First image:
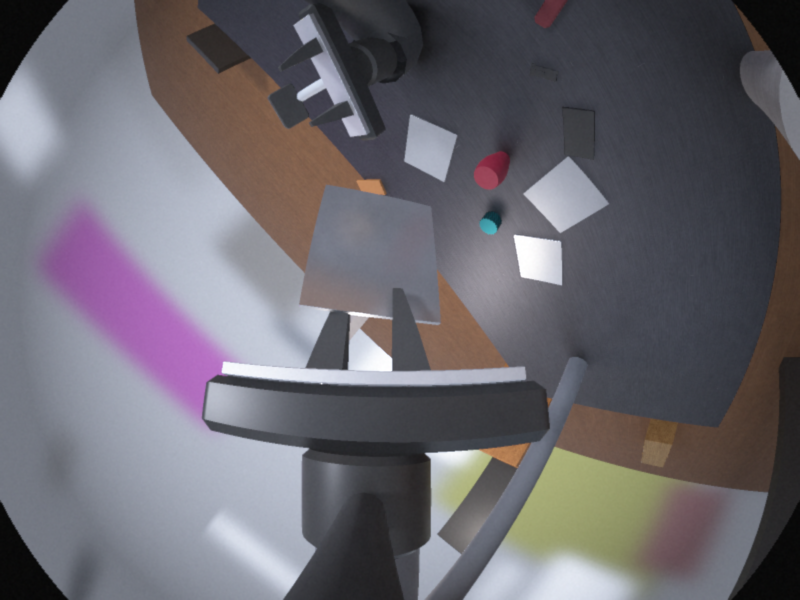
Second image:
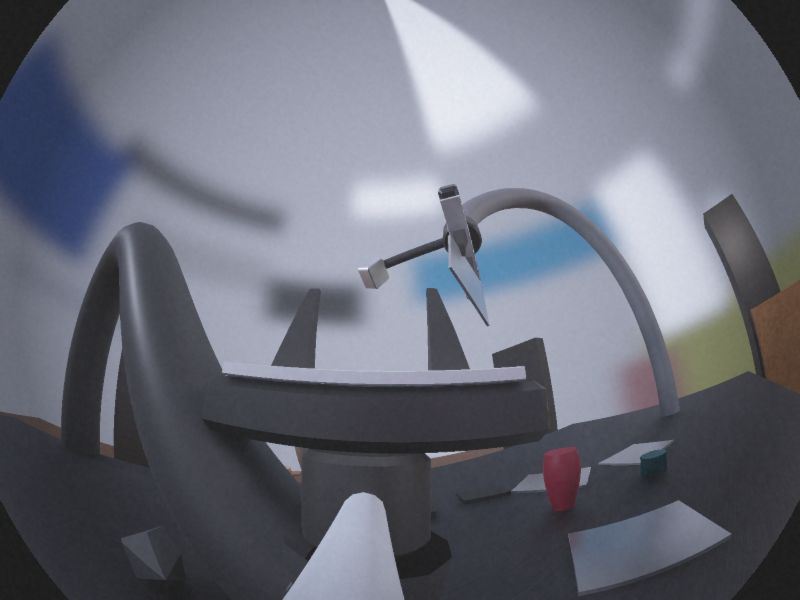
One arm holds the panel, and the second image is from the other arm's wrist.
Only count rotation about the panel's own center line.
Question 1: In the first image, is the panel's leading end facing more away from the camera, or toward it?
Away
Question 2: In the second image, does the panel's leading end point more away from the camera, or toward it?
Toward
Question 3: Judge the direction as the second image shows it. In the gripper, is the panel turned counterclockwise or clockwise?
Counterclockwise
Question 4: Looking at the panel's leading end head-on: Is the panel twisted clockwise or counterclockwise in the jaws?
Counterclockwise
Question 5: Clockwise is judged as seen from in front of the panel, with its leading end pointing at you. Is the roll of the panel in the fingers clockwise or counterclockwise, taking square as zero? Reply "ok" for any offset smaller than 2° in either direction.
Counterclockwise
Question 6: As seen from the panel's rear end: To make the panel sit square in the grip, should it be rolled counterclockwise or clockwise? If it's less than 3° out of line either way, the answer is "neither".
Counterclockwise
